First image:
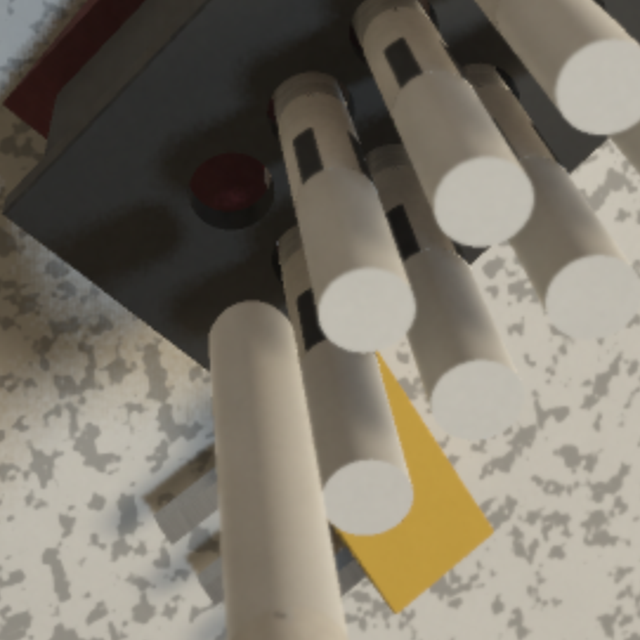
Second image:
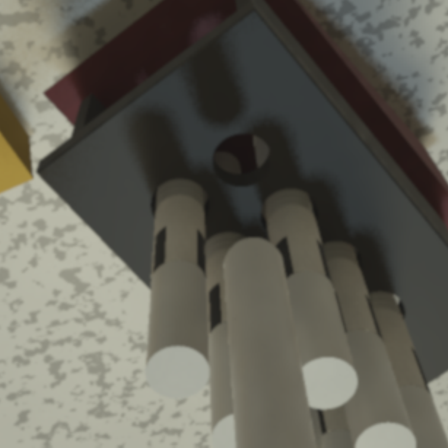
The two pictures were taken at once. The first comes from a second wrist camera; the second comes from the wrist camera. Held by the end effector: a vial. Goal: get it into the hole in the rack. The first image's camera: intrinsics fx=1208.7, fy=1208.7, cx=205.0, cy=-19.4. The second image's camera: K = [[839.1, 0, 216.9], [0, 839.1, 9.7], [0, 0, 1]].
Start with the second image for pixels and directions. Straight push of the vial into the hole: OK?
Yes. It's lined up and straight, so guide it straight in.
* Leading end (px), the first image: (250, 334)
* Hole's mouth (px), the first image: (231, 191)
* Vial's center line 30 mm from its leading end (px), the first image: (279, 579)
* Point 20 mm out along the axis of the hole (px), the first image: (241, 284)
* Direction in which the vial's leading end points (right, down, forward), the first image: [-0.03, -0.31, 0.95]
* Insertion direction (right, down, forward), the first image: [-0.03, -0.31, 0.95]
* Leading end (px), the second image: (252, 260)
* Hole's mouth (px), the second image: (241, 160)
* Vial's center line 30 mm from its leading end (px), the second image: (273, 431)
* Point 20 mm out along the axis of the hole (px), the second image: (250, 225)
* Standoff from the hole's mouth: 28.3 mm
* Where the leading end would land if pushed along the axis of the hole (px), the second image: (240, 162)
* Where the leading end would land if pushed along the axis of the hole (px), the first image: (234, 193)
